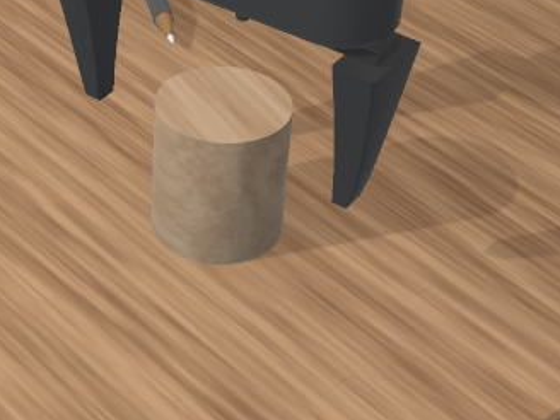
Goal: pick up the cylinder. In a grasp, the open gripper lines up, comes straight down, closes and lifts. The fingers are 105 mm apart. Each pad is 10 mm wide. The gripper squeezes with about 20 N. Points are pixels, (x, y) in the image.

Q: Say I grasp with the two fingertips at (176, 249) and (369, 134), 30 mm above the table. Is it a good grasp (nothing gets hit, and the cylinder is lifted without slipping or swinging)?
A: No
